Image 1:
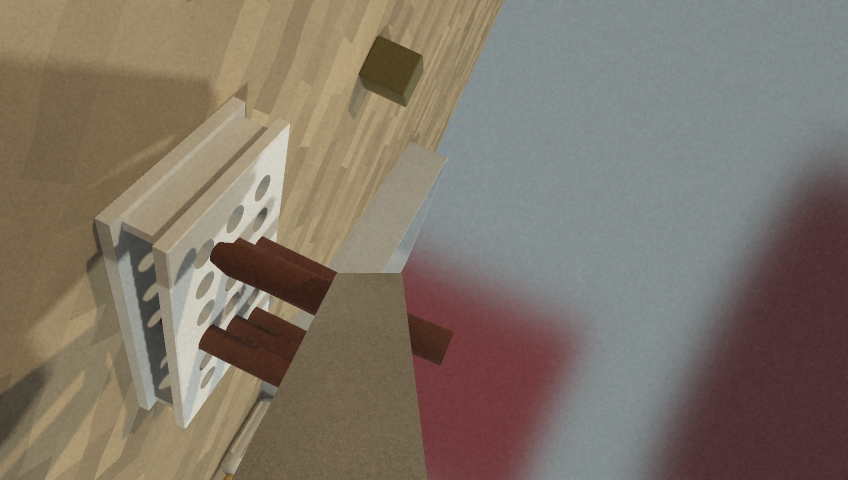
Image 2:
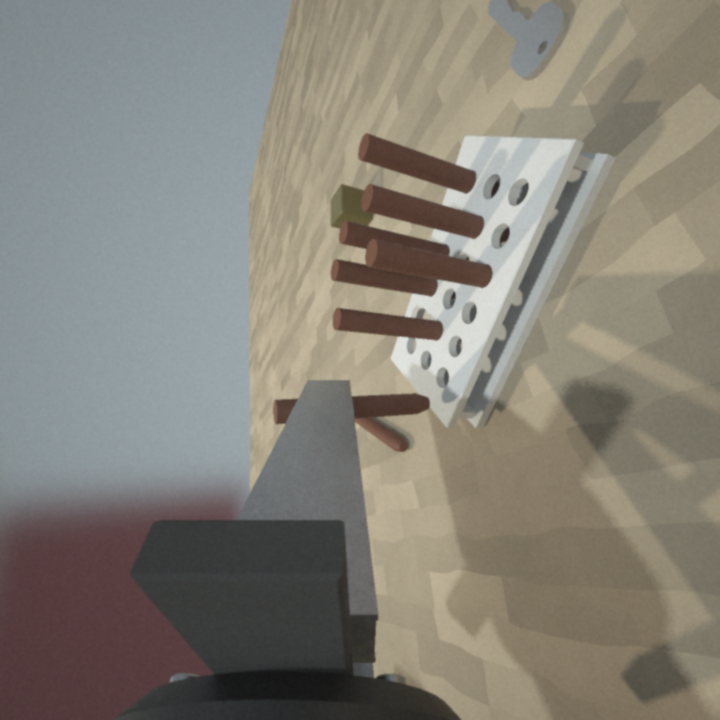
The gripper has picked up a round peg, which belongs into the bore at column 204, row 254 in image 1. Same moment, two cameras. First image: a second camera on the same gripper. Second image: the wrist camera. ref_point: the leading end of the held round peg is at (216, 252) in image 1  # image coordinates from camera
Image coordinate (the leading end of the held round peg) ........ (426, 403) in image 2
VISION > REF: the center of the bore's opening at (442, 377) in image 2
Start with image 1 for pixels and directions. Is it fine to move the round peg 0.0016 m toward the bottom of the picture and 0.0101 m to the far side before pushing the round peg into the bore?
Not yet. Tilt the round peg's back end 3.0 degrees toward the bottom of the picture and 3.9 degrees to the far side, pivoting on its tip. Then make that move, and slide it straight in.
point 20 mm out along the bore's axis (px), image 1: (276, 289)
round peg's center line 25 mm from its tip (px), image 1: (314, 293)
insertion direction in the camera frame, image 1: [-0.90, -0.43, 0.04]
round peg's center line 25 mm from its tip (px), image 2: (366, 406)
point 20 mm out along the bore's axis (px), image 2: (397, 375)
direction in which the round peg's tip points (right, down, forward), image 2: [0.92, -0.01, 0.38]
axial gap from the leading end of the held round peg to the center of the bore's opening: 0.0060 m
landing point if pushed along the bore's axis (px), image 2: (439, 403)
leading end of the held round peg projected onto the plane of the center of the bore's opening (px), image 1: (193, 241)
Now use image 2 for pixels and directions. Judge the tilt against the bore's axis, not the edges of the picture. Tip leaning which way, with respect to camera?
Toward the camera.
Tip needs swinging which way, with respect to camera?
Away from the camera.
